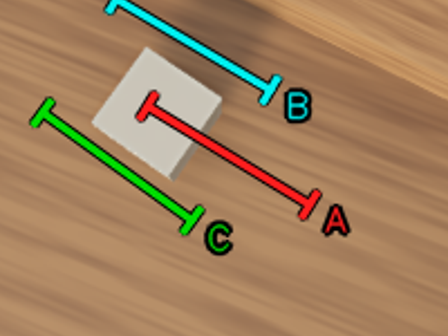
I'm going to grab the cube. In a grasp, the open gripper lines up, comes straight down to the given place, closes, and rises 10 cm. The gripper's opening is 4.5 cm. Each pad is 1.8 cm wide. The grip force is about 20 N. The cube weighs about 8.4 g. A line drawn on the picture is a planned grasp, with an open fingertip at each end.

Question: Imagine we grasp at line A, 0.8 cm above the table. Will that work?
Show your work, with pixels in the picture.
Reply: Open fingertips: [147, 106] and [309, 204]
Way in: a finger hits the cube at [148, 55].
Answer: No.
